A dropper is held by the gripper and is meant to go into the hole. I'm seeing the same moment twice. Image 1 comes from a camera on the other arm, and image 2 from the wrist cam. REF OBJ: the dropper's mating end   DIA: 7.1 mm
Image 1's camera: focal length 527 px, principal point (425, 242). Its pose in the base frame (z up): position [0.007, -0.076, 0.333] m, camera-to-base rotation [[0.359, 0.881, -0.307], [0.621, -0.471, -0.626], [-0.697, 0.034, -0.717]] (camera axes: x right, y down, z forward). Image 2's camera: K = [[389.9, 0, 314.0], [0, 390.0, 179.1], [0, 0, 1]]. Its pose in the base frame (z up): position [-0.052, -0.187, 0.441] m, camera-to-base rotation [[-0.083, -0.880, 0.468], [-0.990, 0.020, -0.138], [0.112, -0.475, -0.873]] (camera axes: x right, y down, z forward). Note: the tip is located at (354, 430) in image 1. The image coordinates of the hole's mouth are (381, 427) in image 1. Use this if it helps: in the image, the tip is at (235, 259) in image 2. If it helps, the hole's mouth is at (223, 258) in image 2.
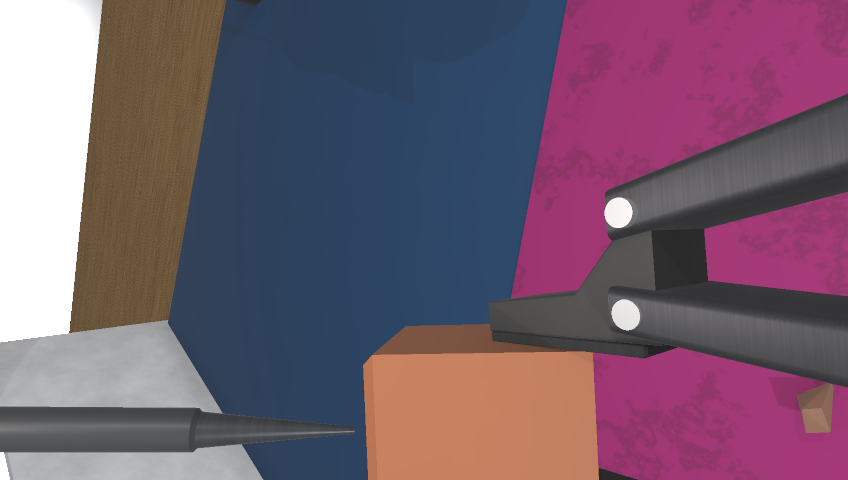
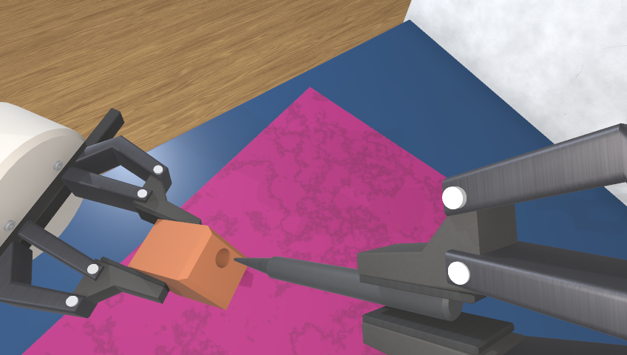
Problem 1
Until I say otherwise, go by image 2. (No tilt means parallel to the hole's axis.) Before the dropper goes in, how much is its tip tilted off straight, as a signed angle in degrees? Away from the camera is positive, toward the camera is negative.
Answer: +15°

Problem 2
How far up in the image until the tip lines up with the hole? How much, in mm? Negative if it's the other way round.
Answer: -0.5

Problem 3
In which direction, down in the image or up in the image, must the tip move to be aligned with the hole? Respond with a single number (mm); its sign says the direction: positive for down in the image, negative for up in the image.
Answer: 0.5

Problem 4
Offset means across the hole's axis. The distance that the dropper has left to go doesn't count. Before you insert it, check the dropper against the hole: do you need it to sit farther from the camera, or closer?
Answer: Closer

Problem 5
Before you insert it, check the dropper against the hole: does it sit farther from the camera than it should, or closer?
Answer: Farther
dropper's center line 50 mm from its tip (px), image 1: (105, 429)
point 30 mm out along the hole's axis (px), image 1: (246, 427)
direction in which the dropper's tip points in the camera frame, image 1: [0.99, 0.04, 0.11]
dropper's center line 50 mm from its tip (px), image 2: (303, 272)
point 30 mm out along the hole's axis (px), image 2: (272, 268)
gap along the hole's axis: 6.3 mm
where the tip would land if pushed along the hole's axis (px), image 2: (225, 257)
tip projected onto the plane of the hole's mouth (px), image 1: (383, 430)

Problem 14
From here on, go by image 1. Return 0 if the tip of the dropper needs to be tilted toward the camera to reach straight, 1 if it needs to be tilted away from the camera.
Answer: 0

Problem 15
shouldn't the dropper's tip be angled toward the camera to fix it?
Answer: yes
